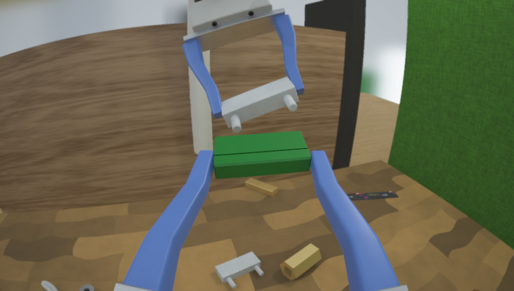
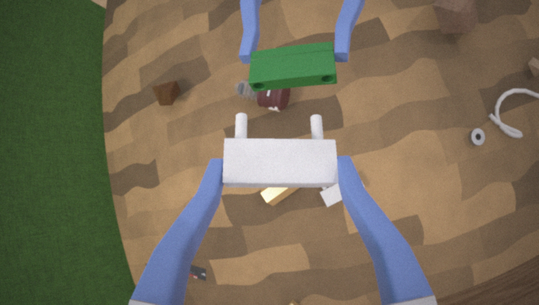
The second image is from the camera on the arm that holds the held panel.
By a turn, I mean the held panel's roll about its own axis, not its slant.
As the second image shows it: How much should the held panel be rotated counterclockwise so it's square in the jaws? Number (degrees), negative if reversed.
5.6
